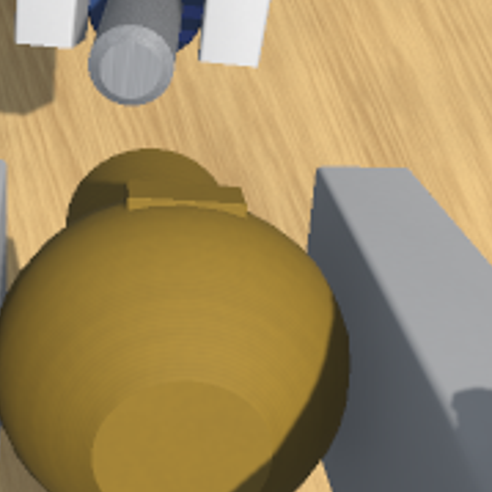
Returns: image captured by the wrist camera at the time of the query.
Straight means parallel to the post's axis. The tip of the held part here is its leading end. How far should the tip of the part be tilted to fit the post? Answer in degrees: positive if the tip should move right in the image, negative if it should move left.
+7°

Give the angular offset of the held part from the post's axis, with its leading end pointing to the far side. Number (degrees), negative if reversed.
4

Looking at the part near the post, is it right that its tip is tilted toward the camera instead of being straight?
No

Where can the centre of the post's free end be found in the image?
(129, 70)

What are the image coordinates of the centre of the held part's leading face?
(147, 222)

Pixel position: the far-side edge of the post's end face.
(124, 98)

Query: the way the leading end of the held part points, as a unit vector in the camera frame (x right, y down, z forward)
[0.01, -0.39, 0.92]

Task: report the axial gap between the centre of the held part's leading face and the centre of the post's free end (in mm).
42.7

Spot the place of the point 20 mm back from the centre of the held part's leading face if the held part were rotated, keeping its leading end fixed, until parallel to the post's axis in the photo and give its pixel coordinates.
(130, 331)

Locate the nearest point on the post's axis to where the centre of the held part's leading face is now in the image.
(94, 217)

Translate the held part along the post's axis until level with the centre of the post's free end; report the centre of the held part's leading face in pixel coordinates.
(169, 74)
